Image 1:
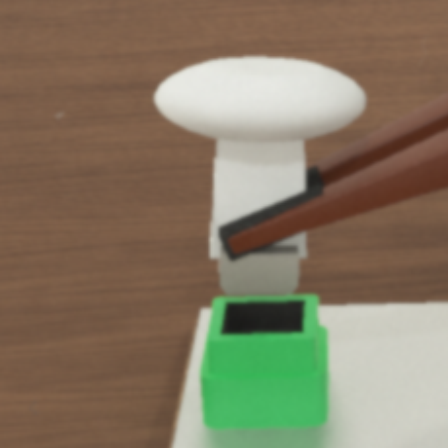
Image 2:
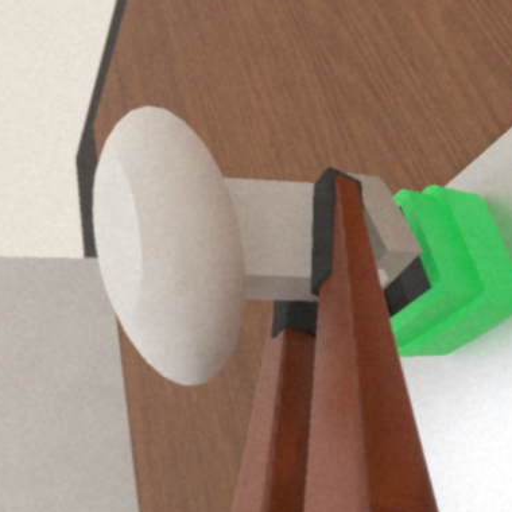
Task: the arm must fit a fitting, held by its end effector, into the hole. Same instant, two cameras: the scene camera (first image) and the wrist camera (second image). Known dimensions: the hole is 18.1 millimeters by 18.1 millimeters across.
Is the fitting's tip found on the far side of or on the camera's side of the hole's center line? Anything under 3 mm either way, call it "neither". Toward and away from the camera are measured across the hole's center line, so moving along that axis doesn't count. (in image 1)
Far side
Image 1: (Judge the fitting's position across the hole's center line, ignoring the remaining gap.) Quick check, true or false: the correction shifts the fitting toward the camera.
True
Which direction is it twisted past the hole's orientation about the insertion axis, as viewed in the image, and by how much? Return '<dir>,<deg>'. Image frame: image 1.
counterclockwise,5
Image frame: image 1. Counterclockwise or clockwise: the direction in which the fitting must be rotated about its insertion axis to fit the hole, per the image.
clockwise
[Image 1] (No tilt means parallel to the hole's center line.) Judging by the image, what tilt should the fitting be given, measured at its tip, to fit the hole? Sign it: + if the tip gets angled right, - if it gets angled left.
4°
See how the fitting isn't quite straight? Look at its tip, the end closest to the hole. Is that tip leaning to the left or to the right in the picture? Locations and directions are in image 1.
Left
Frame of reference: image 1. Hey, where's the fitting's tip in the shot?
(257, 282)
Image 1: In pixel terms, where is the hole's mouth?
(263, 317)
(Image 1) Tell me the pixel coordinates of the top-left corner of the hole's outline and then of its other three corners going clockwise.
(225, 301), (305, 300), (303, 333), (219, 335)
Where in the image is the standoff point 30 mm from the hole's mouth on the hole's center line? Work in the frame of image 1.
(257, 189)
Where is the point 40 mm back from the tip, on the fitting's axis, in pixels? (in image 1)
(261, 111)
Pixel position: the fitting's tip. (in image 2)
(382, 242)
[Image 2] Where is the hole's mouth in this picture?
(386, 269)
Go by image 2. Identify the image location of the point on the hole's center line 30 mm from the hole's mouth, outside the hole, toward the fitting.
(253, 258)
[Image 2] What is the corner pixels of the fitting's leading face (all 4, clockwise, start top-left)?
(389, 189), (422, 250), (376, 296), (348, 235)
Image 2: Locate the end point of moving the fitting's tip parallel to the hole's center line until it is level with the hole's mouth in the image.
(405, 245)
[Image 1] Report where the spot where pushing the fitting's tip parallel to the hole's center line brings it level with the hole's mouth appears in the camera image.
(258, 305)
